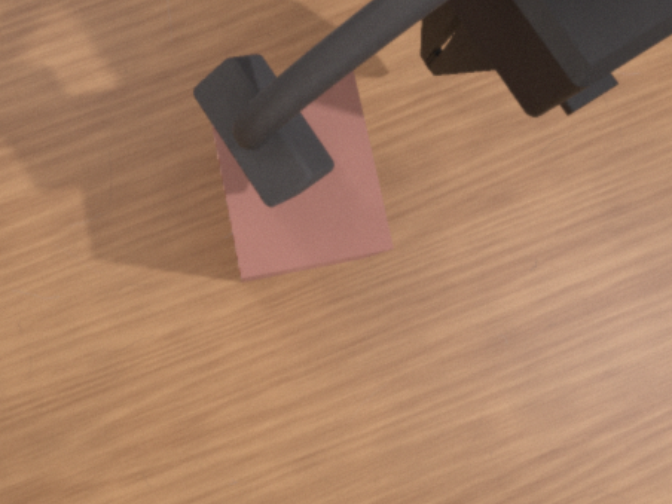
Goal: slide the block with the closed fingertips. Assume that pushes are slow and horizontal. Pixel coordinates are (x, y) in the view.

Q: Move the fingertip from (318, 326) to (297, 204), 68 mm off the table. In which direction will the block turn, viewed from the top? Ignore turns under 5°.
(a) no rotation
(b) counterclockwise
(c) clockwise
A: a
